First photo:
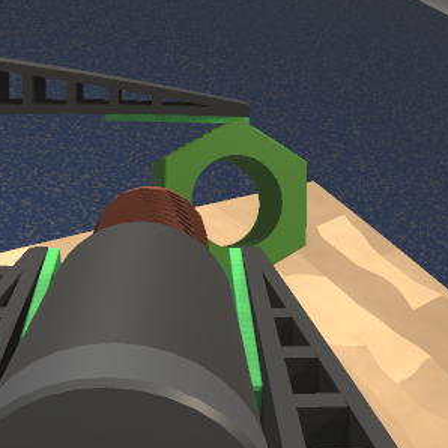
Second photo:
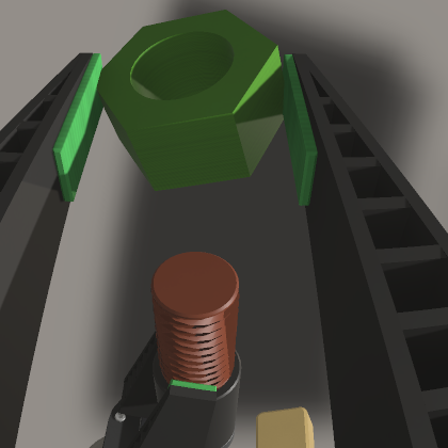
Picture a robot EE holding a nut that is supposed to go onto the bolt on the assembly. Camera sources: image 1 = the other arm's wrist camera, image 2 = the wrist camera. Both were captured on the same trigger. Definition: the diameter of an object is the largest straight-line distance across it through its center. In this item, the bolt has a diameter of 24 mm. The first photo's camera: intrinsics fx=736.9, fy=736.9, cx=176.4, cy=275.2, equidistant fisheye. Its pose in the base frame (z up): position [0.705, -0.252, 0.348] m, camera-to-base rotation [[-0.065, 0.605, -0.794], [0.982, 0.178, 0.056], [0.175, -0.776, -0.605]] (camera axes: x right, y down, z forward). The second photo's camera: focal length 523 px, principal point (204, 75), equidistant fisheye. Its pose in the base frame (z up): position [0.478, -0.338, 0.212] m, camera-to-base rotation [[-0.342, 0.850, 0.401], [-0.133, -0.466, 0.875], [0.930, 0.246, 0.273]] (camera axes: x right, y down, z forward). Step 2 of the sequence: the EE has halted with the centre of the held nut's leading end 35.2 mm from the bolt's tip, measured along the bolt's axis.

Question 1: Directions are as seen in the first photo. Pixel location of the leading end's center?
(237, 201)
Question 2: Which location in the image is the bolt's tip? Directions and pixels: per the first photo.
(150, 239)
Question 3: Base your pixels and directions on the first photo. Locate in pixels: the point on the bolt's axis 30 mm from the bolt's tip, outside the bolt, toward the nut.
(154, 209)
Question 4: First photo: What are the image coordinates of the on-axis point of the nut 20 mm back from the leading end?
(218, 203)
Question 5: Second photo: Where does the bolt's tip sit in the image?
(194, 281)
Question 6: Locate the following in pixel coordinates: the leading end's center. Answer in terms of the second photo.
(202, 125)
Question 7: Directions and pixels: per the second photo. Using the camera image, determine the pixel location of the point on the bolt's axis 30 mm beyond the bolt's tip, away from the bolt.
(193, 197)
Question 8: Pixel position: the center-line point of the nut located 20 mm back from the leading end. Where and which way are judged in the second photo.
(181, 64)
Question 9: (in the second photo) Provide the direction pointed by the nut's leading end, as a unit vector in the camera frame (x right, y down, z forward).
[0.23, 0.76, 0.61]
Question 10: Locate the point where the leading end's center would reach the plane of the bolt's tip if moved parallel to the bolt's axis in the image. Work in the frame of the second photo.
(202, 225)
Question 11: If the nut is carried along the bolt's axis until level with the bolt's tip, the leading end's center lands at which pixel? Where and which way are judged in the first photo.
(250, 235)
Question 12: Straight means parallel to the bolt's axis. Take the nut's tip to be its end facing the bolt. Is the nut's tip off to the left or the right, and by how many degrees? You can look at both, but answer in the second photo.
The right, 14°
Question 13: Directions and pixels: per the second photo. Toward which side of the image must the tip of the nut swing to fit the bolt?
Left
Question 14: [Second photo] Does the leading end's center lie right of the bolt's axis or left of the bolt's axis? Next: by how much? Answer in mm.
Right, 2.3 mm
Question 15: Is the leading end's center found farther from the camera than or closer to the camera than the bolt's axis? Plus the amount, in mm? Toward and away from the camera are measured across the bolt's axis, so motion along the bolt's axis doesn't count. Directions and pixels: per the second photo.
Farther, 21.1 mm
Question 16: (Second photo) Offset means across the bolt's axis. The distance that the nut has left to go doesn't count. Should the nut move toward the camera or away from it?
toward
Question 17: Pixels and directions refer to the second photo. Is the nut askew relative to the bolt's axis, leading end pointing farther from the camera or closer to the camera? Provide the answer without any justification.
Farther
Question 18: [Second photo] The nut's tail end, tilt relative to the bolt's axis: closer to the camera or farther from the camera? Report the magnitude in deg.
Closer, 10°
